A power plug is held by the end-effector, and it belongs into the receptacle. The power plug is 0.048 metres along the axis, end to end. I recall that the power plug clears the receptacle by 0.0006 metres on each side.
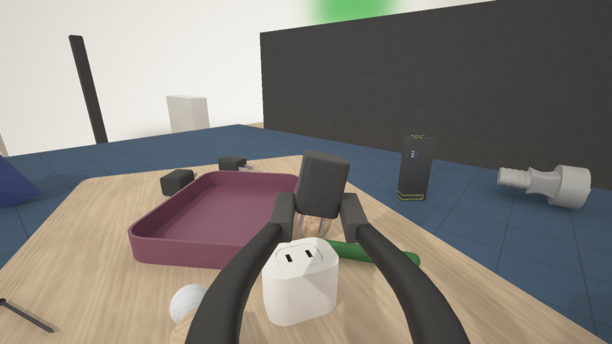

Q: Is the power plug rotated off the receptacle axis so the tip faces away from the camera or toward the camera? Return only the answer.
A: Toward
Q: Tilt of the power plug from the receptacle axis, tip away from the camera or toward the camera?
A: Toward
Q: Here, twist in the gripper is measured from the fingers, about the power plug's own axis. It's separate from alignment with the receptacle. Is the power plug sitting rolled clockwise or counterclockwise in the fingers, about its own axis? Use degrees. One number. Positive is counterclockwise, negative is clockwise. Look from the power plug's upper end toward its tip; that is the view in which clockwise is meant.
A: +4
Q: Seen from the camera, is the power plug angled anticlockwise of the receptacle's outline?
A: No
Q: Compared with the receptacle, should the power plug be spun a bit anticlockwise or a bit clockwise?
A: anticlockwise
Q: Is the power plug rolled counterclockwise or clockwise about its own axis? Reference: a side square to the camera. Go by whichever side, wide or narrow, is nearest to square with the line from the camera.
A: Counterclockwise
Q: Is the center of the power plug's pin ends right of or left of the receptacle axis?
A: Right
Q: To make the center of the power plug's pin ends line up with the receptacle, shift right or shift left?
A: Left
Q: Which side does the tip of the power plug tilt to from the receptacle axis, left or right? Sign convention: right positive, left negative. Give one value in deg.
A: -11
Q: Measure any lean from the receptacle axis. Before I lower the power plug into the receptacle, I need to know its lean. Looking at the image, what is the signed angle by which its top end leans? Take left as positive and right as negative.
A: -11°
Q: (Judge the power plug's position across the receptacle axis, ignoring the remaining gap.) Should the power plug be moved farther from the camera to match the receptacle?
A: No
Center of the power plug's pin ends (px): (309, 231)
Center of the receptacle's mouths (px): (298, 255)
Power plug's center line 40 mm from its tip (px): (323, 169)
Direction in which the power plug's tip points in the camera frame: [-0.19, 0.95, 0.26]
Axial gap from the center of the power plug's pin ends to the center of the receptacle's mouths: 12 mm
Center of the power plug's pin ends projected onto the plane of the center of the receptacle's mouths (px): (309, 248)
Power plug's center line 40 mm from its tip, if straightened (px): (310, 170)
